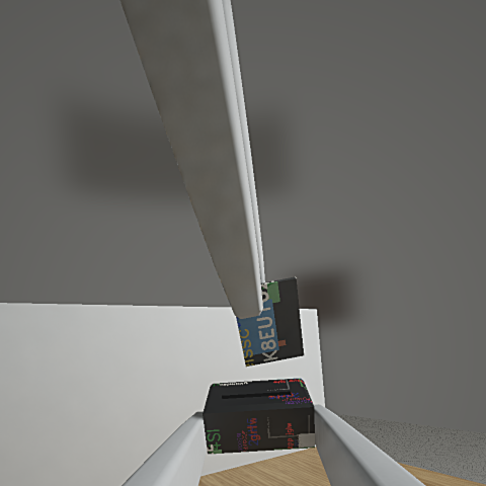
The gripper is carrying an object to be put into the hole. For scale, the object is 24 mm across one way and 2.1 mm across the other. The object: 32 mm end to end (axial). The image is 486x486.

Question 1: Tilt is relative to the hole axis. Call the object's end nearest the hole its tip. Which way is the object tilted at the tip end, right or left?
Right
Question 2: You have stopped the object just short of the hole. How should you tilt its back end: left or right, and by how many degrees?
Right, 6°
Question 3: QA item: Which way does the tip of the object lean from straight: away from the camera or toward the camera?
The tip leans 8° away from the camera.
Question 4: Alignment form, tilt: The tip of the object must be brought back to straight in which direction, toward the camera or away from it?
The tip must be brought back 8° toward the camera.
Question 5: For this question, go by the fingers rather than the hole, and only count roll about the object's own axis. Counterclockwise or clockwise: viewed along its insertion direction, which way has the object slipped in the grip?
It has slipped counterclockwise in the grip.
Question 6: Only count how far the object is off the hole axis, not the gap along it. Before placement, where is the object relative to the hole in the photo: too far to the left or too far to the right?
It's too far to the right.
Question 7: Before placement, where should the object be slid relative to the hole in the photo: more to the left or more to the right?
It should be slid more to the left.
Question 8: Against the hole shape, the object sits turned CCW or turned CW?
CCW
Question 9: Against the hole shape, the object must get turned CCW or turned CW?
CW
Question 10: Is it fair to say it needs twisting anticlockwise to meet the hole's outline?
No
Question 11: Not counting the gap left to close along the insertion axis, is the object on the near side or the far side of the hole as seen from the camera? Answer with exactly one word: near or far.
far
